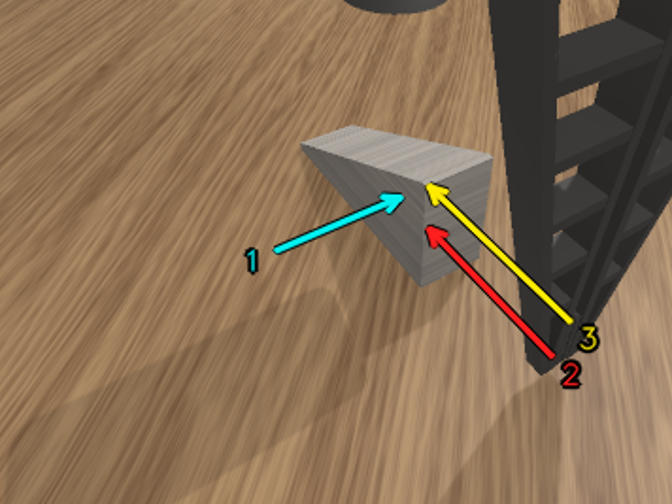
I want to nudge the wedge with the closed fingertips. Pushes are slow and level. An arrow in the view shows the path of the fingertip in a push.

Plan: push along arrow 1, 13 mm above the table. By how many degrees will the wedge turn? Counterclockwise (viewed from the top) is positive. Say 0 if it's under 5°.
17
